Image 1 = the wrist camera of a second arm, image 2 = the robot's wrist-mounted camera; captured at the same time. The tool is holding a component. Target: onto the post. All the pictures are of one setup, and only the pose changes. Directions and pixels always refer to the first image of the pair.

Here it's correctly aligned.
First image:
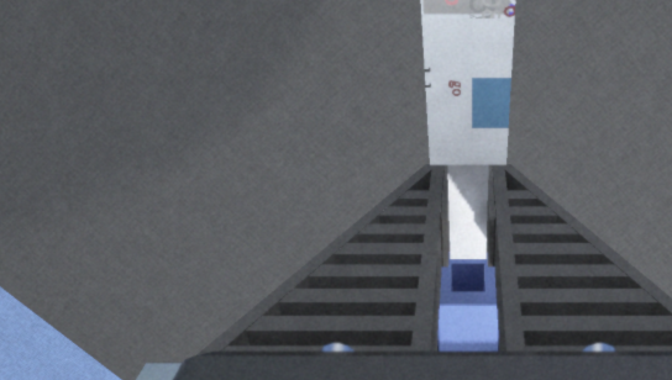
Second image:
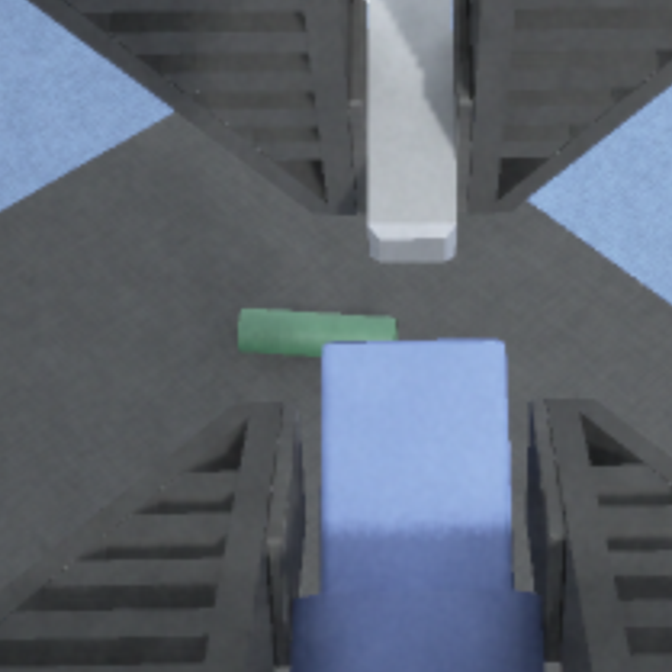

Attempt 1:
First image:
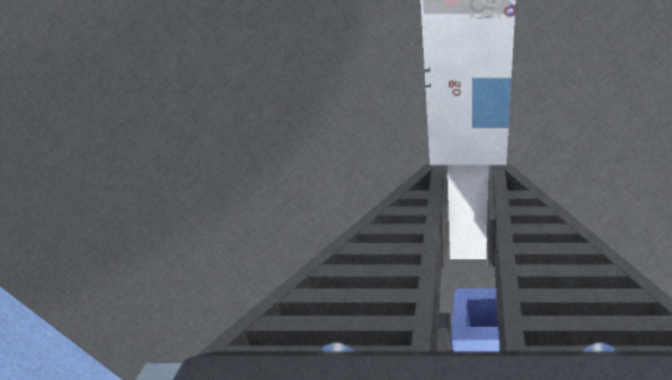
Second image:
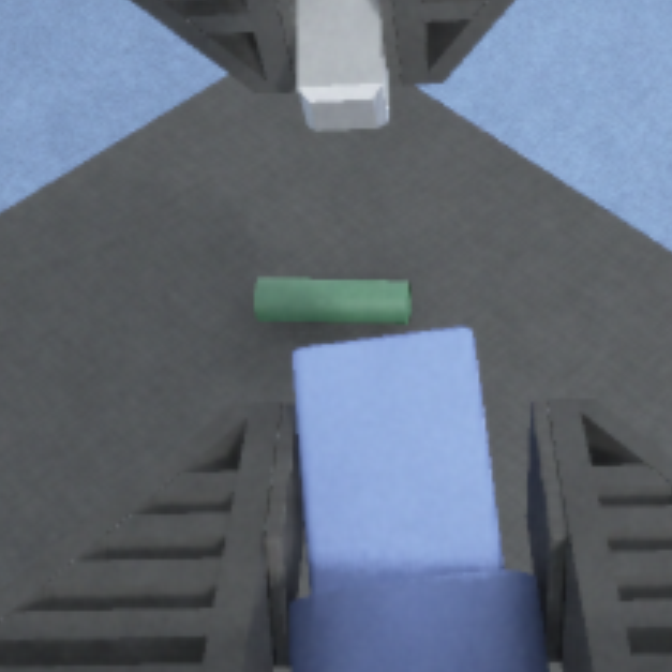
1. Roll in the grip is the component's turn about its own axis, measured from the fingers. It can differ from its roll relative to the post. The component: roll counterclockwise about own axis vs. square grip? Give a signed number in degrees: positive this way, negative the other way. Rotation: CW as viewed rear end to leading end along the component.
5
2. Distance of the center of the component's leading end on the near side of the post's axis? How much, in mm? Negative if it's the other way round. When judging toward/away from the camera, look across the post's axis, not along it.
0
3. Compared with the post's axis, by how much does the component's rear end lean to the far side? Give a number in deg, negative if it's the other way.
-2
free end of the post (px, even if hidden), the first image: [468, 248]
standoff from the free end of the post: 27 mm

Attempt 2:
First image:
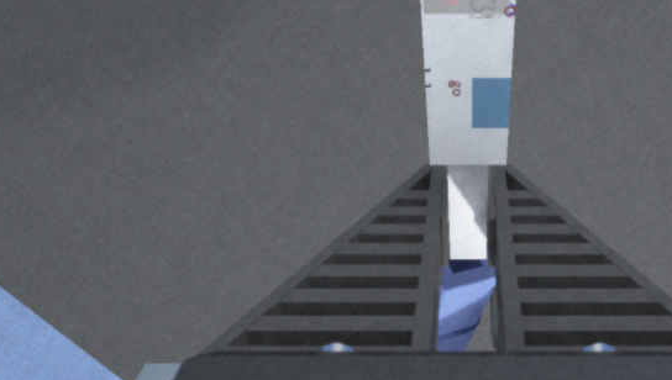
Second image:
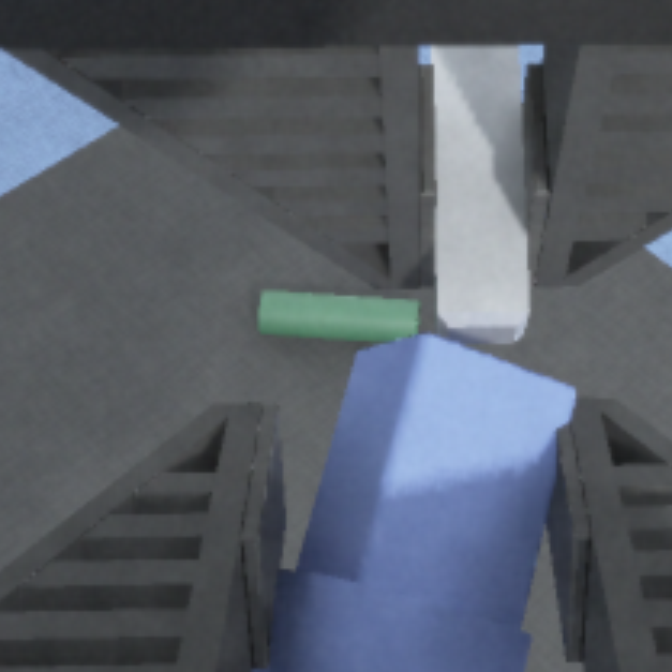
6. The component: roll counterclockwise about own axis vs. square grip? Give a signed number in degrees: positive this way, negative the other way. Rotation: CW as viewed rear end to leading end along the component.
-26
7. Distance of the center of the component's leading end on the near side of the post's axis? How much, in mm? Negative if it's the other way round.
0
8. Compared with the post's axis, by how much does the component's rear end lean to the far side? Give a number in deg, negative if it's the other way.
1
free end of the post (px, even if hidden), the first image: [468, 248]
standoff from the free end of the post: 3 mm

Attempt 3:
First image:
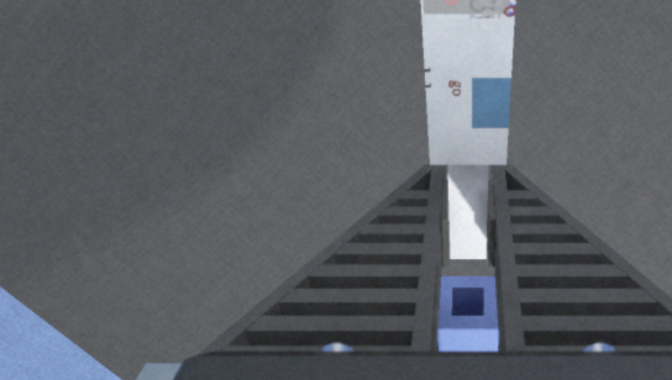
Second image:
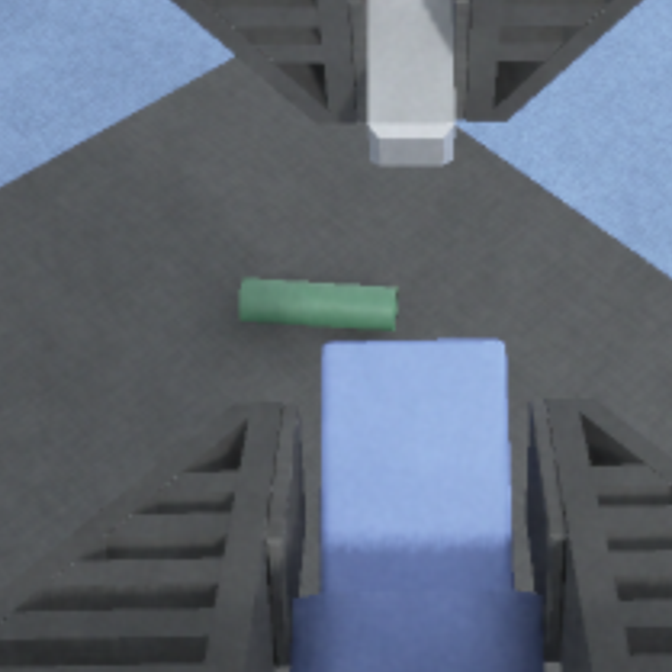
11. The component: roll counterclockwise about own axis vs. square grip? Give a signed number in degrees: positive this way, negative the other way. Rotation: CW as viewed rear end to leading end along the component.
0
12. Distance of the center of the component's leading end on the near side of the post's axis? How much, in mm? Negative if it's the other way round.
0
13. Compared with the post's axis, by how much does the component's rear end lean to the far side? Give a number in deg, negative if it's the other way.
0
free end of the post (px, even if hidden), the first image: [468, 248]
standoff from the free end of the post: 22 mm
